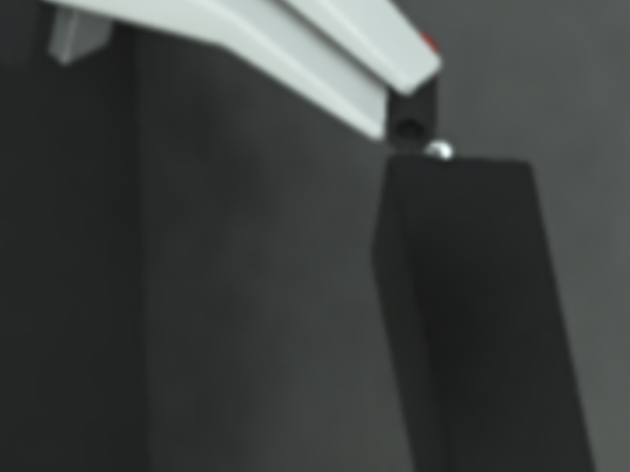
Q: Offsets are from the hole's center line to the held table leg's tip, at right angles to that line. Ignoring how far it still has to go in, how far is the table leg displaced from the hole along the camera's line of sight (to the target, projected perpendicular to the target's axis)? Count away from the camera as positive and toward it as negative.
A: -2.2 mm
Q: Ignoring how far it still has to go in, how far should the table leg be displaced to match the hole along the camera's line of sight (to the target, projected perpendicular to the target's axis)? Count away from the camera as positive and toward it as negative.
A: +2.2 mm
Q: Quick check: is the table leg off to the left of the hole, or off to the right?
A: It's off to the right.
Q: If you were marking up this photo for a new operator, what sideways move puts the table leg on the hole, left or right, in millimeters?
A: Left, 6.1 mm
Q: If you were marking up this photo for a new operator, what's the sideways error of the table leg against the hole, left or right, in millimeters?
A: Right, 6.1 mm
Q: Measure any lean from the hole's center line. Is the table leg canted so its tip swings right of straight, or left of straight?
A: Left
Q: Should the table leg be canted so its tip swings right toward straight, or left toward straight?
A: Right
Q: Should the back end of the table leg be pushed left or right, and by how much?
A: Left, 8°
